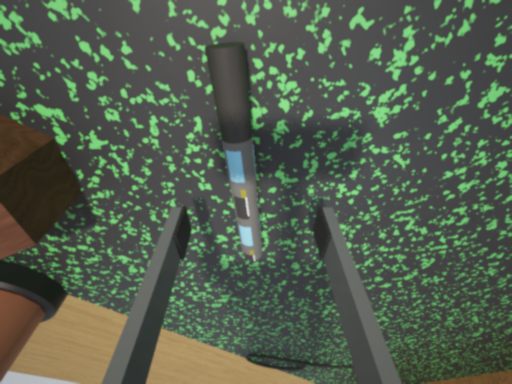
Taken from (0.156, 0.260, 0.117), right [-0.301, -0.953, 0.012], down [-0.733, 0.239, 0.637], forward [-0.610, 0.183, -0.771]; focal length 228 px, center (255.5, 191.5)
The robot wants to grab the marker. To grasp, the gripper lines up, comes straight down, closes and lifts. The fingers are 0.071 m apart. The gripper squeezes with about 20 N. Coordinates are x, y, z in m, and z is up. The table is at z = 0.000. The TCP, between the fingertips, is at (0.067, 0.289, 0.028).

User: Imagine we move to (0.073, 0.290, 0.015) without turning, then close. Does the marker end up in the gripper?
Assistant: No
